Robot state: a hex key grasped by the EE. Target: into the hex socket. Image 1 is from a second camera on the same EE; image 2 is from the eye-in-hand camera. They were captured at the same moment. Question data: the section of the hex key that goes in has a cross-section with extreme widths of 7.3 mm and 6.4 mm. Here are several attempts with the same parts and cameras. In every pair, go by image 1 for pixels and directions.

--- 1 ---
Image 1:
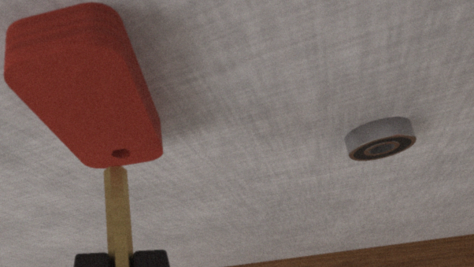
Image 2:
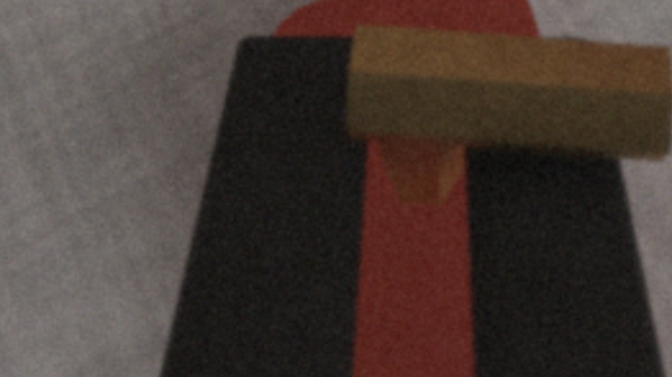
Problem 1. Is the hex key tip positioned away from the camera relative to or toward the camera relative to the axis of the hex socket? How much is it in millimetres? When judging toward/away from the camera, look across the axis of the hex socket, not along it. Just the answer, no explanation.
10.5 mm toward
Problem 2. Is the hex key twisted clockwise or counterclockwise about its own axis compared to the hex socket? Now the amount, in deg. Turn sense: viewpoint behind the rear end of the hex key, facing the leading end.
19 deg clockwise
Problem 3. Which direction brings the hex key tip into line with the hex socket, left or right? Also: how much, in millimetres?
2.4 mm right
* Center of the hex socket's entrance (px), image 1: (121, 153)

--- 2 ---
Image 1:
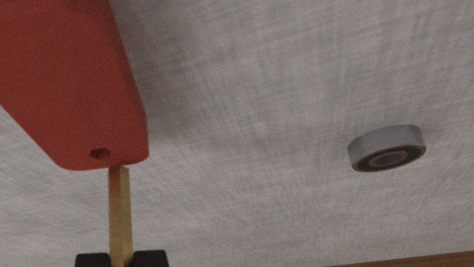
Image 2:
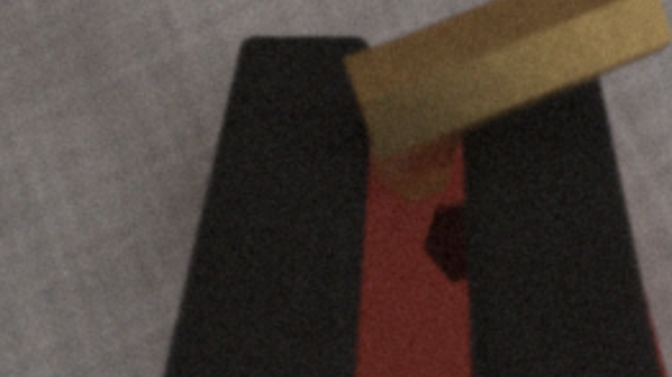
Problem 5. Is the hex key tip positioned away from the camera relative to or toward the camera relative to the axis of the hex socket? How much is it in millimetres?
6.3 mm away
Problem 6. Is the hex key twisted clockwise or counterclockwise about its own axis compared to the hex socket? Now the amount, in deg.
9 deg counterclockwise
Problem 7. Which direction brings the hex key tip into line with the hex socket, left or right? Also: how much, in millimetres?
4.9 mm left
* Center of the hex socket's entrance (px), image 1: (101, 154)

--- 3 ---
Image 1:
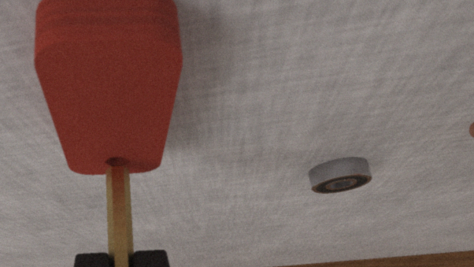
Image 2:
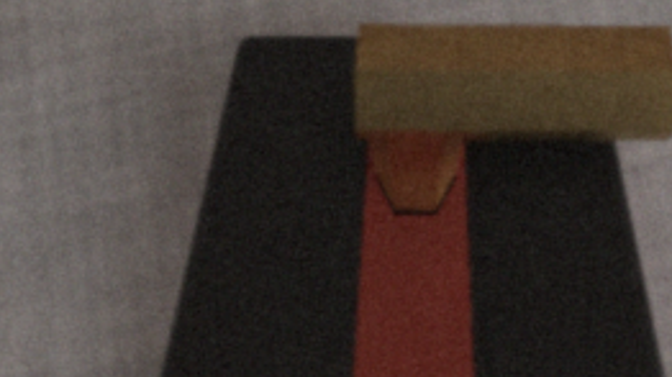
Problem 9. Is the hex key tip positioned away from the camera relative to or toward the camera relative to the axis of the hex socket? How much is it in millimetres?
0.0 mm
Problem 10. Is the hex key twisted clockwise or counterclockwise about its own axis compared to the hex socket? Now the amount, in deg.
0 deg
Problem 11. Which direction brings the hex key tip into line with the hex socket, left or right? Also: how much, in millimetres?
0.0 mm
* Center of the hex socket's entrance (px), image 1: (117, 161)

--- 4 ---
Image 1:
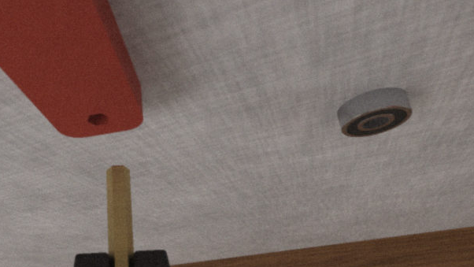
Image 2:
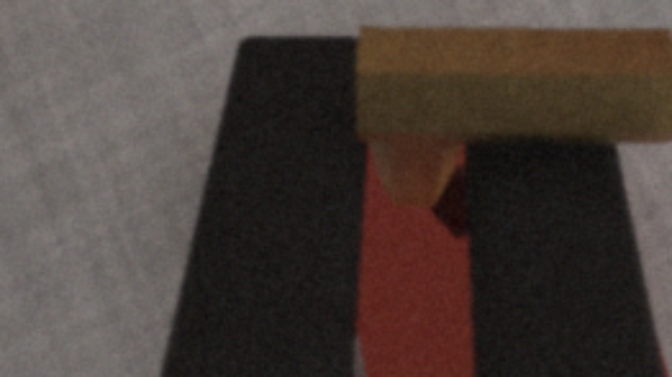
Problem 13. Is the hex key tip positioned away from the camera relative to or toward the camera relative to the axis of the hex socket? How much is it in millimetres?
0.6 mm away
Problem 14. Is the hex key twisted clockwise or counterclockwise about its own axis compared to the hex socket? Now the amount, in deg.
15 deg clockwise
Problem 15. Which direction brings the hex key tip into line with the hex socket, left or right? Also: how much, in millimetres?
5.5 mm left
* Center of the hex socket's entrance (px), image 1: (98, 119)

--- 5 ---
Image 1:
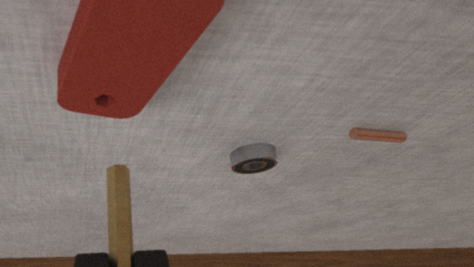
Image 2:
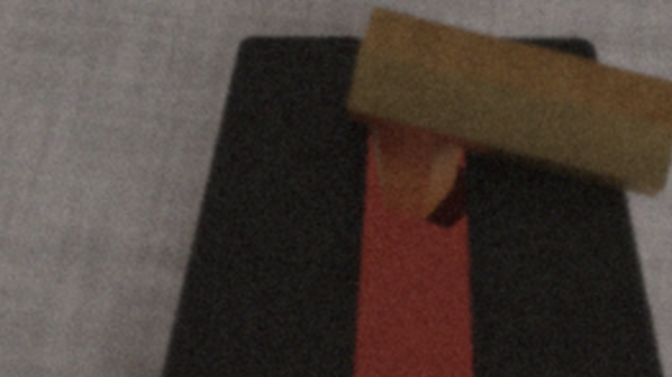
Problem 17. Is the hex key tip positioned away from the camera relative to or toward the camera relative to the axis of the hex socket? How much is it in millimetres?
2.0 mm toward
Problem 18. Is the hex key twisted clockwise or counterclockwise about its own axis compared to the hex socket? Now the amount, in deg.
7 deg counterclockwise
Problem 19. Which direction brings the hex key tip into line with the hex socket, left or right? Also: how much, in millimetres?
3.3 mm left
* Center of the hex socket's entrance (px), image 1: (105, 100)
